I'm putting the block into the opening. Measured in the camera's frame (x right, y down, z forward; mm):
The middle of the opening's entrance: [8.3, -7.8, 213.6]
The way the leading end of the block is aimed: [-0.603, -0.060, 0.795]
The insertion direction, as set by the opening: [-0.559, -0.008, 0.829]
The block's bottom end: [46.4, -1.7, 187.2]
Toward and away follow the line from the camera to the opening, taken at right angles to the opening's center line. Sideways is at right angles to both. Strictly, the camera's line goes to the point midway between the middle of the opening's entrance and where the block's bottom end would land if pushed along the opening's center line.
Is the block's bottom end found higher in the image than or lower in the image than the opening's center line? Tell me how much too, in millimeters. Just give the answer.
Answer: lower, 6 mm

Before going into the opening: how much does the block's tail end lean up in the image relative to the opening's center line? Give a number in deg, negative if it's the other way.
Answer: -3

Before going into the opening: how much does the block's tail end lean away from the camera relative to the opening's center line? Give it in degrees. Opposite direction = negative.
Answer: 3

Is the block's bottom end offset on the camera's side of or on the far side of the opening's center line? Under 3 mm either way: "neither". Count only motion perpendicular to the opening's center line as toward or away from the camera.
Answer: far side
